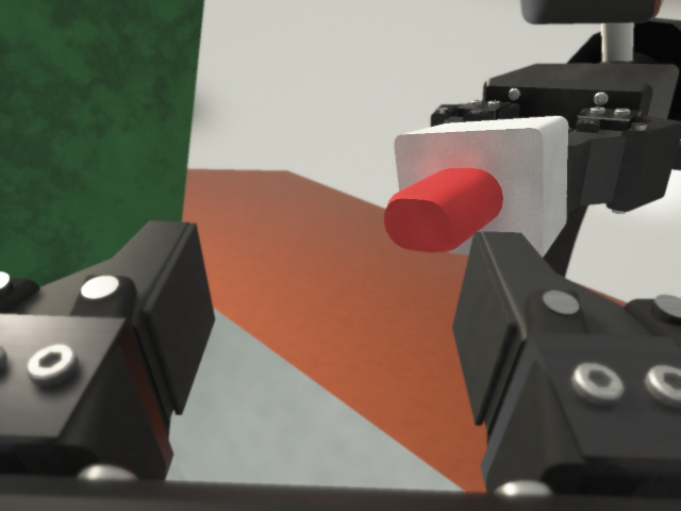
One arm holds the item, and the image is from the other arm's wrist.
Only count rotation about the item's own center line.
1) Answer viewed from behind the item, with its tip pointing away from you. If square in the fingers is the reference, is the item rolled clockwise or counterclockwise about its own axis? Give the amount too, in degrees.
8.2° clockwise
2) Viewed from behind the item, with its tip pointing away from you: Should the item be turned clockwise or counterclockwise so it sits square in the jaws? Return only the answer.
Counterclockwise
